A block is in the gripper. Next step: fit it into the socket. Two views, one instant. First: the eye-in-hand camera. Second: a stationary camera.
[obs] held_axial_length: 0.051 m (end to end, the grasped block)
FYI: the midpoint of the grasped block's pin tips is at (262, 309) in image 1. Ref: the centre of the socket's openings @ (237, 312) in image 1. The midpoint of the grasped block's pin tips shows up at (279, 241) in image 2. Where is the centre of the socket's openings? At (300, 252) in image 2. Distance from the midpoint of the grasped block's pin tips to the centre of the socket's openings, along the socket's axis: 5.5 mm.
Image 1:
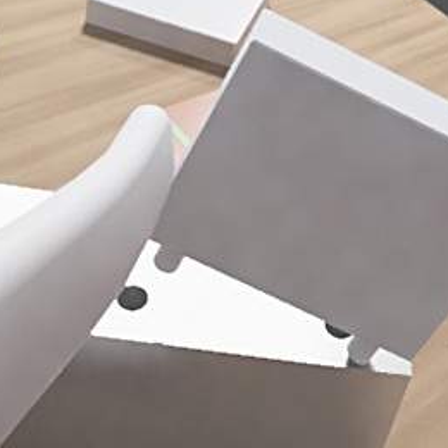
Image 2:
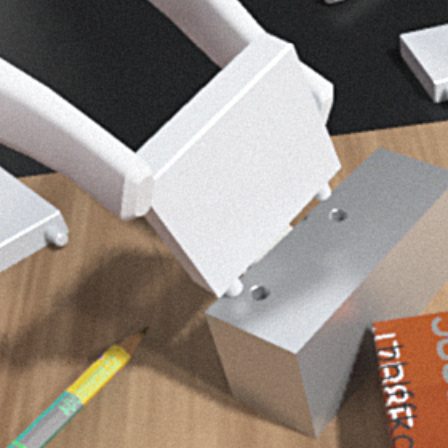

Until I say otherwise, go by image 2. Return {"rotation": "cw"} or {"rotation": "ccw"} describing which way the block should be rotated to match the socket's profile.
{"rotation": "ccw"}
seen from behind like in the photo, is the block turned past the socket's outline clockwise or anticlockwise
clockwise
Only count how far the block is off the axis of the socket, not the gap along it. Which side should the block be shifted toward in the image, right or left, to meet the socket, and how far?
Right, 5.0 mm
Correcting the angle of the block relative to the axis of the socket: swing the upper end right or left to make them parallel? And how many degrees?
11° right
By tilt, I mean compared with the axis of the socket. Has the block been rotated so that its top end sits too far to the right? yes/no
no
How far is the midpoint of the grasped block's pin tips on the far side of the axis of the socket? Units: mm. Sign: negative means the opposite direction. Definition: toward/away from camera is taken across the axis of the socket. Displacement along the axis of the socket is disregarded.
-0.2
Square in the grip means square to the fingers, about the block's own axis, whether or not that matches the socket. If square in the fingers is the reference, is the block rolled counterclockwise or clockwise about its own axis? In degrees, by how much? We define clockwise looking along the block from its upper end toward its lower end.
7° clockwise
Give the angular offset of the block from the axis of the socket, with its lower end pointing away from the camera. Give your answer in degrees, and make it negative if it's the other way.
11
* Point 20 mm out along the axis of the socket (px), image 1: (256, 231)
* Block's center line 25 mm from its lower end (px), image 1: (327, 213)
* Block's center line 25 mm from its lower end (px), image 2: (247, 182)
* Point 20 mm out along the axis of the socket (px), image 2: (289, 195)
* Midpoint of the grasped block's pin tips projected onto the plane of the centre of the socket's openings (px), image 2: (283, 256)
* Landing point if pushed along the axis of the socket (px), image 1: (256, 330)
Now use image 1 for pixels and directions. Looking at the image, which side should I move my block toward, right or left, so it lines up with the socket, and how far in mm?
Left, 4.1 mm
